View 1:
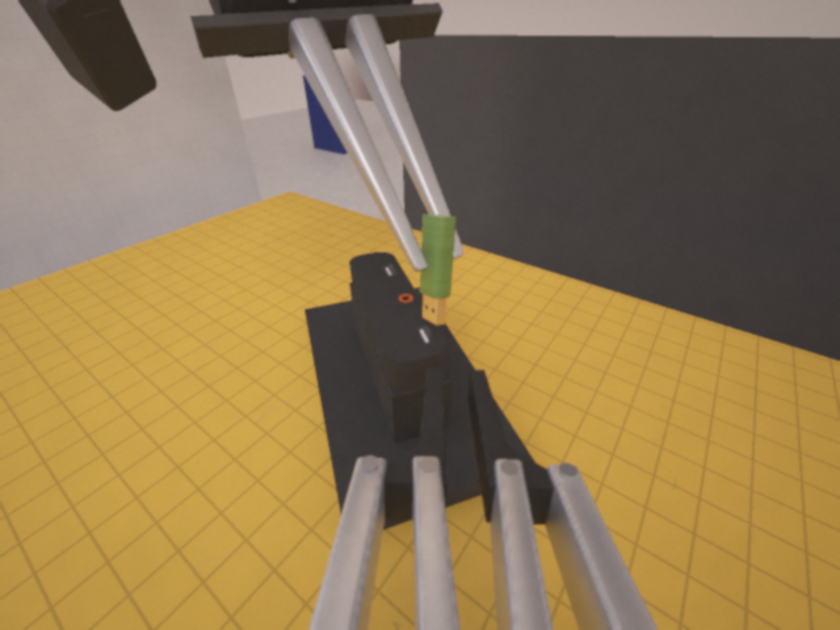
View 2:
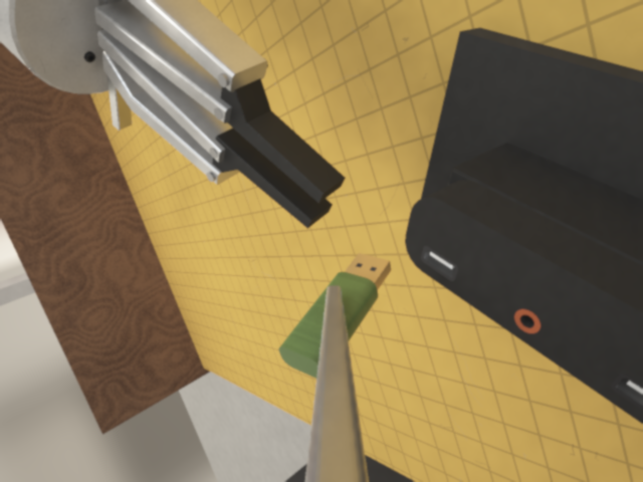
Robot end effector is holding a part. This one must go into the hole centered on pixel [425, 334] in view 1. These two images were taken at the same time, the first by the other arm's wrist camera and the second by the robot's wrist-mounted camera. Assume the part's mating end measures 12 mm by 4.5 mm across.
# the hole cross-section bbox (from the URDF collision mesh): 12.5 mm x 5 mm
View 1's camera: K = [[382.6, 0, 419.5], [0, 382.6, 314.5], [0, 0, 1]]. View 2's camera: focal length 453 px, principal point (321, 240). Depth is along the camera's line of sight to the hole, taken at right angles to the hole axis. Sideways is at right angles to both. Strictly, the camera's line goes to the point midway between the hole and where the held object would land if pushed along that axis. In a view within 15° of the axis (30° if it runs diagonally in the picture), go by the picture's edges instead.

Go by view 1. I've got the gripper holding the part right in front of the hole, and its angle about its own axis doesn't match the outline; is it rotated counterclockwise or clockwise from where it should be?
It's rotated 11° counterclockwise from where it should be.
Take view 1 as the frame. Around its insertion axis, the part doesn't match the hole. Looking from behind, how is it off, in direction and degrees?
Counter-clockwise by 11°
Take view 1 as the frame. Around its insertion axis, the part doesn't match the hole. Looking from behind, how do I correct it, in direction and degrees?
Clockwise by 11°
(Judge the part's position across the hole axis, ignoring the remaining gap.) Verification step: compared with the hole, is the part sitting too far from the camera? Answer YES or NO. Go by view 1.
NO
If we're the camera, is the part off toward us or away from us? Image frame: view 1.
toward us
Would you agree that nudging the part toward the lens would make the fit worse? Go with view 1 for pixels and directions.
Yes
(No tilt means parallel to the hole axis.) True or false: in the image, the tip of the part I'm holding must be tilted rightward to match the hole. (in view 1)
True
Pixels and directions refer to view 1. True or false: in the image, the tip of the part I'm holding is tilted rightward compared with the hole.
False
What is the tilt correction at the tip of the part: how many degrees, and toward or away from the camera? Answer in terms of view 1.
19° away from the camera
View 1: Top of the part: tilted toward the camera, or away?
Away
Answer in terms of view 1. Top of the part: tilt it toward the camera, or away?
Toward
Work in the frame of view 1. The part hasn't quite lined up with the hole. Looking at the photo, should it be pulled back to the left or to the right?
It should be pulled back to the left.
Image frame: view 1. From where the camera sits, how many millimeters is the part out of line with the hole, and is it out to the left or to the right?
3.5 mm, to the right
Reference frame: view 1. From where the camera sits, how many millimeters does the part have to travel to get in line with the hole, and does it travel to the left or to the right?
3.5 mm, to the left
